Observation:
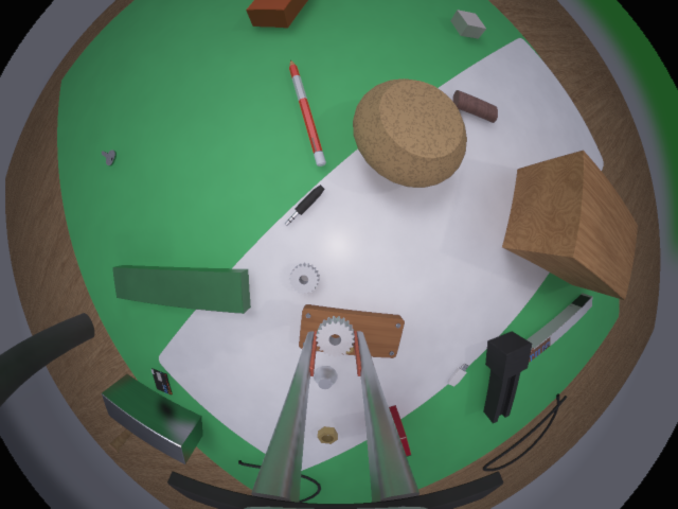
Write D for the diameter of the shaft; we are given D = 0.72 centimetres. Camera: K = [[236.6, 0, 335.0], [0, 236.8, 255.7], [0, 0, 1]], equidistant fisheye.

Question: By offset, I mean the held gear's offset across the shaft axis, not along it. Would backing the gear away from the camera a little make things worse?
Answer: No

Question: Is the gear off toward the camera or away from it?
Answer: toward

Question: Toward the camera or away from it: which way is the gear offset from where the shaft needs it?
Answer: Toward

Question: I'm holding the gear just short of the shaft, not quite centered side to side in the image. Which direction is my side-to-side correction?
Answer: Rightward.

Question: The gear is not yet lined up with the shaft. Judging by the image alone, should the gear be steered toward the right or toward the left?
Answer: Toward the right
